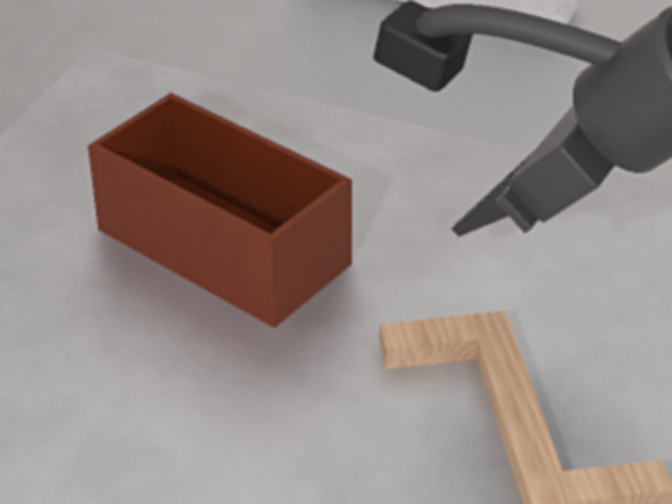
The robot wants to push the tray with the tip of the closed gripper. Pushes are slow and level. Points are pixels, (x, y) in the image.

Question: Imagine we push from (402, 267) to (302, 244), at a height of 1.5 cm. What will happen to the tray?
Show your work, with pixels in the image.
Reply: In the image, it goes mostly left.
The center of mass is at (221, 213). Projected to the push's height, it's at (221, 226).
The push's line passes through the center of mass.
Pushing left, through the center of mass, slides it with almost no turn.
Answer: It slides along with almost no turn.
